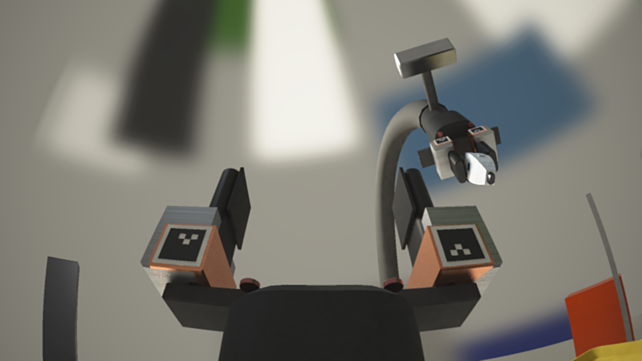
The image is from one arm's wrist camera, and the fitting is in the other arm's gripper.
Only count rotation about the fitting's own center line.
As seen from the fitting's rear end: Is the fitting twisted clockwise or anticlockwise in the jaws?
anticlockwise
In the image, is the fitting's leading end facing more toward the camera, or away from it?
toward
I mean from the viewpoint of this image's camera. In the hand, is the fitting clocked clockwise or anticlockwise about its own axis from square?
clockwise
